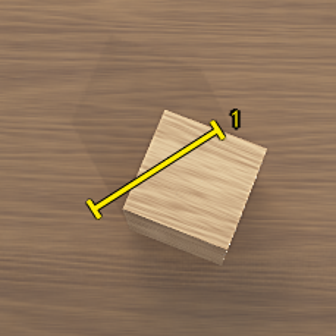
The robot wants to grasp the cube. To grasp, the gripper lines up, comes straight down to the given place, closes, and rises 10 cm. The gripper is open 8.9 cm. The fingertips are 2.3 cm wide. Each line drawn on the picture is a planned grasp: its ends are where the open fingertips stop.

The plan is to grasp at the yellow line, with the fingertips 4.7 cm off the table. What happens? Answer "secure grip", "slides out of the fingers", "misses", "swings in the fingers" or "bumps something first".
bumps something first
